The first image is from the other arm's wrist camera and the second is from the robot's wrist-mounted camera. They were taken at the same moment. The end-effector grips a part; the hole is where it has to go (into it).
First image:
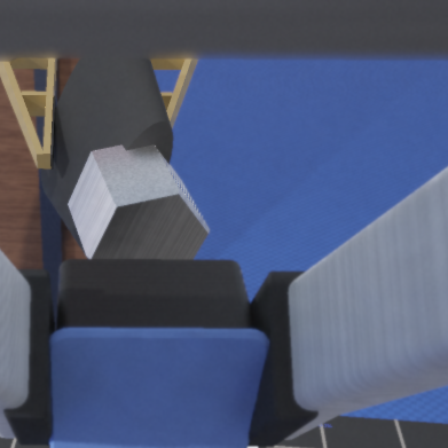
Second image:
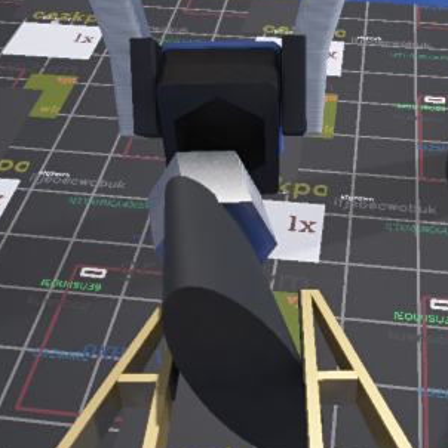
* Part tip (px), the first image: (150, 246)
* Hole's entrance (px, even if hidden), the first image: (144, 338)
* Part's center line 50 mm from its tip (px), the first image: (102, 144)
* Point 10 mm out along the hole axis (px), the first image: (141, 308)
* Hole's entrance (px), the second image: (220, 142)
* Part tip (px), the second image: (203, 192)
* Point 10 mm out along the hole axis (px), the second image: (219, 161)
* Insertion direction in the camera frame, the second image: [0.00, -0.68, 0.74]
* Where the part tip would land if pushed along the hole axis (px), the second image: (211, 133)
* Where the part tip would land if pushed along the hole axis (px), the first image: (158, 326)

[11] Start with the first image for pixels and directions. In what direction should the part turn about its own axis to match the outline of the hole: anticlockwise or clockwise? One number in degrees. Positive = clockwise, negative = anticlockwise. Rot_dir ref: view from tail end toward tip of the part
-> 23

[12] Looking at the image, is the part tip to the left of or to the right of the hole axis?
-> Right

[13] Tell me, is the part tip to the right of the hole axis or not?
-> Yes

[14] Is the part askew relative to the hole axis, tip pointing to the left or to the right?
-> Right

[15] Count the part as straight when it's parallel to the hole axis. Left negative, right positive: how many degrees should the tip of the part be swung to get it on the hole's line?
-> -12°

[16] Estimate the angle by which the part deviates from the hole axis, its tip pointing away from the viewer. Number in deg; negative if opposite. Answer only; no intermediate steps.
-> 4

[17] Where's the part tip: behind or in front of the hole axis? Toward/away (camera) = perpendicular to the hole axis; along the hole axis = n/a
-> In front

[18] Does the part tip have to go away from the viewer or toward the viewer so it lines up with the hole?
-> Away

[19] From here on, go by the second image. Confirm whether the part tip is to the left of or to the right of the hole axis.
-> Left

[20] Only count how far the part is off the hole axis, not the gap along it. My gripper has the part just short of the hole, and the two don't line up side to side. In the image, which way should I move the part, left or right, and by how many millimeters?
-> Right, 3.2 mm

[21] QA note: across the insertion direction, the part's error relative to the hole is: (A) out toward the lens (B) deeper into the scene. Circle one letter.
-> A

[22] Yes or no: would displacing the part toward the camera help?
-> No

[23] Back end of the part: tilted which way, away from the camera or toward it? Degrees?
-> Toward the camera, 4°

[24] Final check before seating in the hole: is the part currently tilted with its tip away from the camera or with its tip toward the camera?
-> It is tilted with its tip 4° away from the camera.
